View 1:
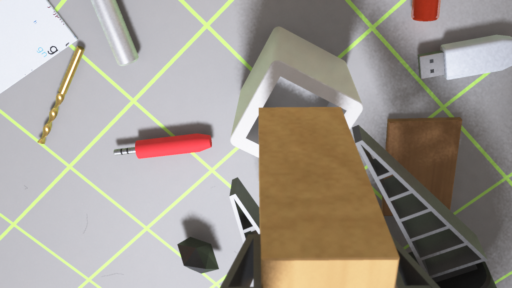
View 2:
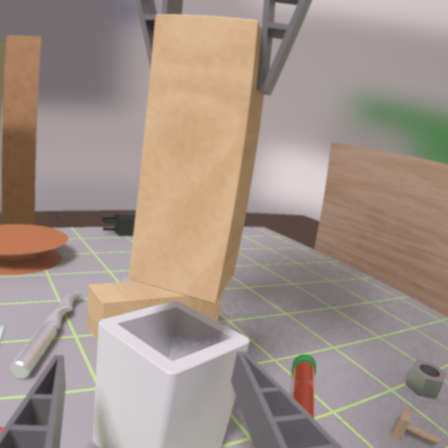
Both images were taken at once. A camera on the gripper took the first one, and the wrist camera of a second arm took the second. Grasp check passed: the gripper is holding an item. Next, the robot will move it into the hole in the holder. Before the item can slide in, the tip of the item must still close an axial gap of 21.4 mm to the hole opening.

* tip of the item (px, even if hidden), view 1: (298, 143)
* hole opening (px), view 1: (295, 124)
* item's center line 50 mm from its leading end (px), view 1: (311, 218)
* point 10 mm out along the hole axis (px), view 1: (295, 134)
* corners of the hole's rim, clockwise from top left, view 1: (280, 76), (346, 110), (309, 169), (245, 138)
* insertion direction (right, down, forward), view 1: [0.05, -0.43, 0.90]
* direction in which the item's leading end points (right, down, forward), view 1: [0.00, -0.45, 0.89]
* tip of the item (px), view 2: (184, 277)
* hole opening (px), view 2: (174, 330)
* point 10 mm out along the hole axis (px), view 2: (178, 306)
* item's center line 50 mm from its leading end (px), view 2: (205, 137)
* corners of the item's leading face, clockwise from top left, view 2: (129, 279), (161, 256), (232, 275), (214, 303)
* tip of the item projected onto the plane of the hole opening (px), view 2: (177, 330)
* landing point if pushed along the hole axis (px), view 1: (296, 121)
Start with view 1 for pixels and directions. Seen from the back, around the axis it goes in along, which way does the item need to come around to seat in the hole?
Clockwise
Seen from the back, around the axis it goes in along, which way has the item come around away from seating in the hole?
Counterclockwise
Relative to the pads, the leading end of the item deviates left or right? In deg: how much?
0.0°
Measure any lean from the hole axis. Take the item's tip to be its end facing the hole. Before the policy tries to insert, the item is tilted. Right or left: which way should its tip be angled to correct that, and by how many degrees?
Right, 2.6 degrees
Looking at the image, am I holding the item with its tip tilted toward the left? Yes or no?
Yes
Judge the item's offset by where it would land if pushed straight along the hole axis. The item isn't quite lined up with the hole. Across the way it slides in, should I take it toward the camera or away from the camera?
away
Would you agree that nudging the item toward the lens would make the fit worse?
Yes
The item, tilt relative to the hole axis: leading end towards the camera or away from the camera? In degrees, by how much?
towards, 1.6°
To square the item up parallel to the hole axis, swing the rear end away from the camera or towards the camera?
towards
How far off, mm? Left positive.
-0.8 mm
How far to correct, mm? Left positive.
0.8 mm
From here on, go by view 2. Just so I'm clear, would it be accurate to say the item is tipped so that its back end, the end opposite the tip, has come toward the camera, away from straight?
Yes
